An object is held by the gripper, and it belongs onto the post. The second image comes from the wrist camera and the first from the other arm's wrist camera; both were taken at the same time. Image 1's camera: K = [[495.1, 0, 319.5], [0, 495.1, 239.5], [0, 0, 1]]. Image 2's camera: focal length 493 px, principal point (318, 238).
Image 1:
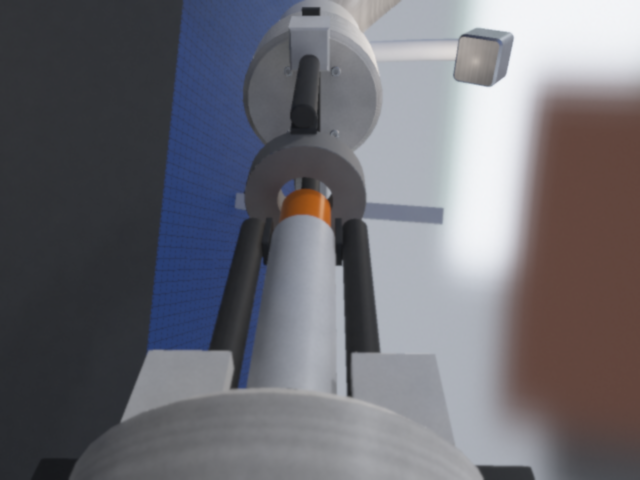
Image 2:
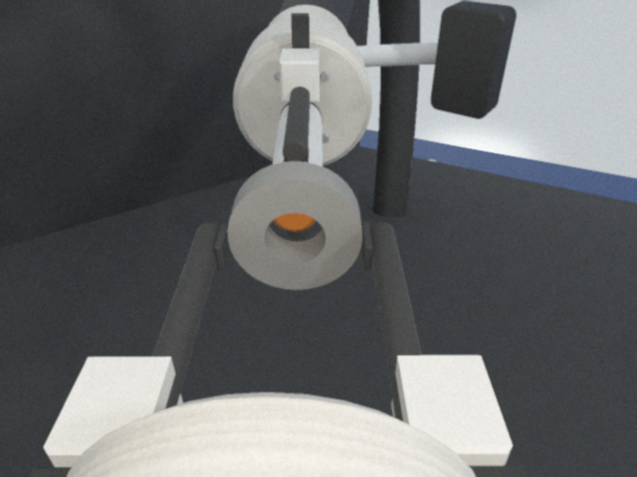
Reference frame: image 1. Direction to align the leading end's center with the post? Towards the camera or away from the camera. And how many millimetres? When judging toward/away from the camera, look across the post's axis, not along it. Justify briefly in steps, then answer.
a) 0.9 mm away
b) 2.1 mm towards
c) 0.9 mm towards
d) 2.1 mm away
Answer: Image 1: leading end at (305, 201), post at (306, 207)
Image 2: leading end at (296, 218), post at (294, 214)
Let g be the gap along the axis, d the offset away from image 1's camera, and s the offset to the right in image 1
s ≈ -0.5 mm
In image 1 it looks 1.9 mm out along the axis: 0.53 g - 0.85 d = 1.9
In image 2 it looks 1.4 mm out along the axis: 0.53 g + 0.15 d - 0.83 s = 1.4
Solving: g = 2.1 mm, d = -0.9 mm
=> a
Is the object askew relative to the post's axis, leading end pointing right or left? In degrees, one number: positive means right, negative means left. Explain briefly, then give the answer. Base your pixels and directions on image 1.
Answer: Leading end at (305, 201)
10 mm back along its center line: (306, 188)
If it were straight, that would be at (306, 188)
The difference has a component of 0.0 px right
At about 2.62 px/mm, that's 0.0 / 2.62 = 0.0 mm
Its back end leans asin(0.0 / 10) = 0° that way
=> 0
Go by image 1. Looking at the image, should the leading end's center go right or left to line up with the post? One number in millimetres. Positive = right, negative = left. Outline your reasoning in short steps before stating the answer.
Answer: Leading end at (305, 201), post at (306, 207)
Gap along the axis ≈ 2.2 mm
Pushed straight on, it lands at (305, 205)
Its miss has a component of 1.3 px left
Scale that way ≈ 2.76 px/mm
Offset = 1.3 / 2.76 = 0.5 mm
=> 0.5
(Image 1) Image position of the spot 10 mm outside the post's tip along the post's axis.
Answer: (307, 193)
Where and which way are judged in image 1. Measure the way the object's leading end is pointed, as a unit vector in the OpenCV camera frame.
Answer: [-0.02, 0.58, -0.81]
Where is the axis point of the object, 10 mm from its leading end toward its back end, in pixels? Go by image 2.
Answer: (295, 234)
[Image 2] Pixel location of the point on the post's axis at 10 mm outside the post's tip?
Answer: (292, 229)
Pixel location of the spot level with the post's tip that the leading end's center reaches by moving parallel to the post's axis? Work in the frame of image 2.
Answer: (296, 214)
